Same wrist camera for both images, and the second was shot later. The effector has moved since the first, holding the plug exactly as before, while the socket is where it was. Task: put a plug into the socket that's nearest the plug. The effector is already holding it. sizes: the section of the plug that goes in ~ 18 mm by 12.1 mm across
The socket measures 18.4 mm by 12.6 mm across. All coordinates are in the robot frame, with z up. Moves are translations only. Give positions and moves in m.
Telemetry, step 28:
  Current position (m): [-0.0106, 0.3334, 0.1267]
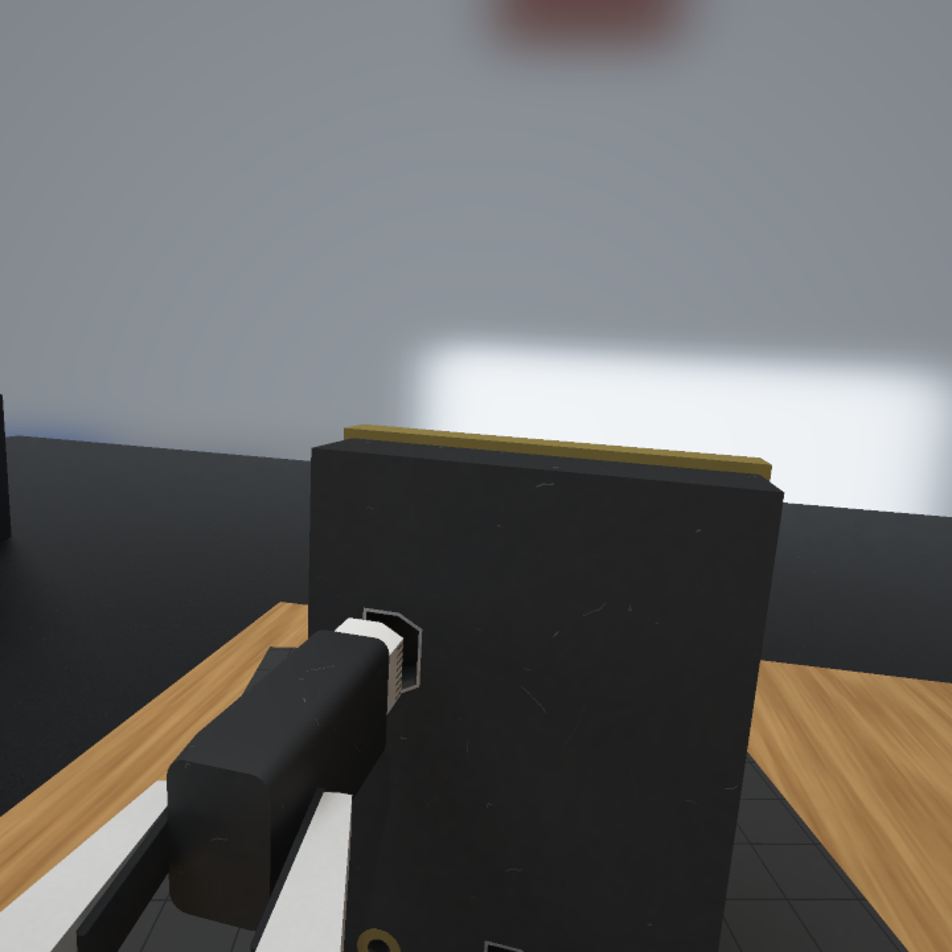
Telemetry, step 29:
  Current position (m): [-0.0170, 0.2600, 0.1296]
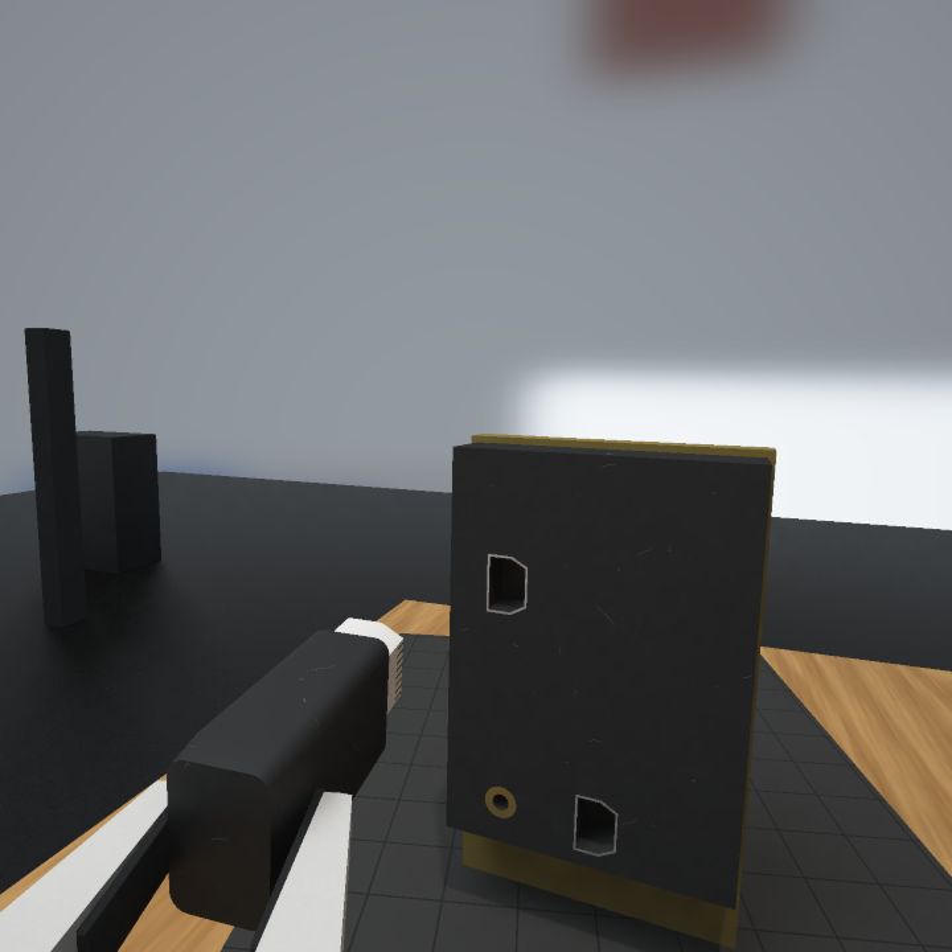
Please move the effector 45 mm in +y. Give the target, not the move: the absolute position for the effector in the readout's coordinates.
[-0.0170, 0.3050, 0.1296]

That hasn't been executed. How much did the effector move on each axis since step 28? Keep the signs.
[-0.0064, -0.0734, 0.0029]

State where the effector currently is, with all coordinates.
[-0.0170, 0.2600, 0.1296]
